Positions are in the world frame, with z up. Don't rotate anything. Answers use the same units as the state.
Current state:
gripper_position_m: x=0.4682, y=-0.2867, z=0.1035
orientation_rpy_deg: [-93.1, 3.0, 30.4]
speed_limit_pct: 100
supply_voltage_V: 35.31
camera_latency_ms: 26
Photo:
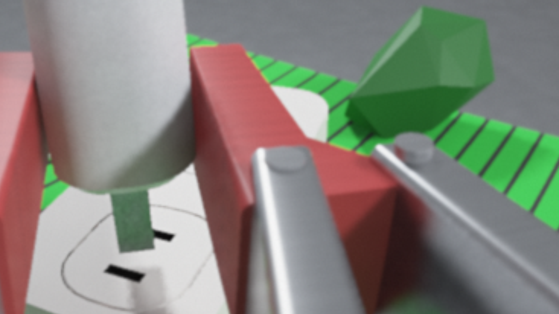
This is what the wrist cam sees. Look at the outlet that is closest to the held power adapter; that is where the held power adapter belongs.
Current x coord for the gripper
0.4682
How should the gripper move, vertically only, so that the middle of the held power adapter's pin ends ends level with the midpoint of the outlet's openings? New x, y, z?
x=0.4682, y=-0.2867, z=0.0969
